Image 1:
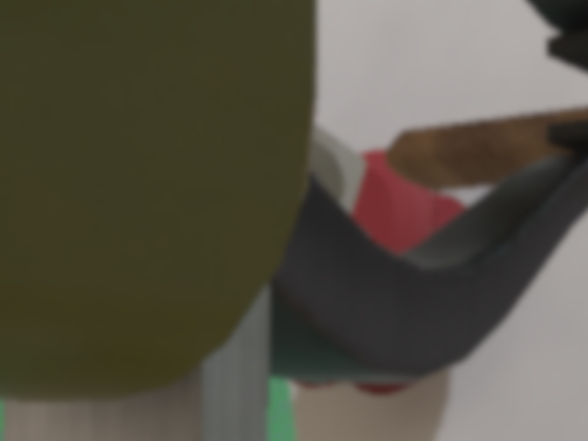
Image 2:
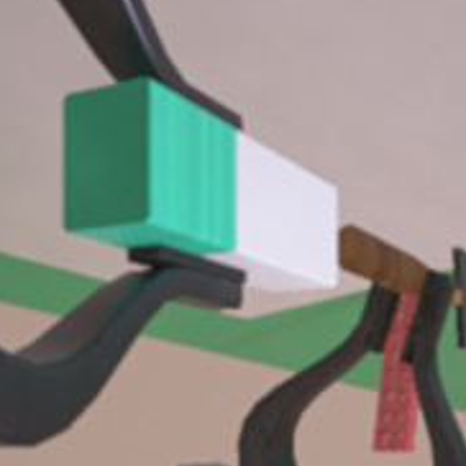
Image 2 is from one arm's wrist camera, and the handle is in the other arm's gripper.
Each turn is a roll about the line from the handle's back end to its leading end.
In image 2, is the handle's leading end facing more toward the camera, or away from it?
Toward

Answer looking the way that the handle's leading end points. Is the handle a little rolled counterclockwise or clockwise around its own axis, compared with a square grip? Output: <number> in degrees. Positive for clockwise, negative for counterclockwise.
22.5

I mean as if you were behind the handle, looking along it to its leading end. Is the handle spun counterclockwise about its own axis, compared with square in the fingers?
No

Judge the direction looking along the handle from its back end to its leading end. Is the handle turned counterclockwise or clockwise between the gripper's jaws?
Clockwise
